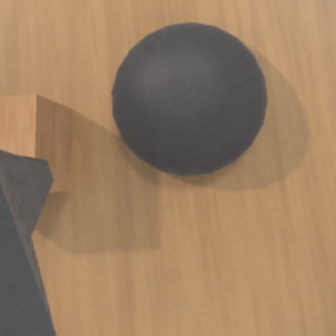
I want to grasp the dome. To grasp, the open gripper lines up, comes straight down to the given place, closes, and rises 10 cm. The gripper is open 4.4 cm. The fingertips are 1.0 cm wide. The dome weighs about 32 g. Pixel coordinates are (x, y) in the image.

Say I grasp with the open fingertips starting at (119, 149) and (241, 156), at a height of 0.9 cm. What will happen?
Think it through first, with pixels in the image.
Way in: a finger hits the dome at (241, 141).
Answer: A finger hits the dome on the way in.
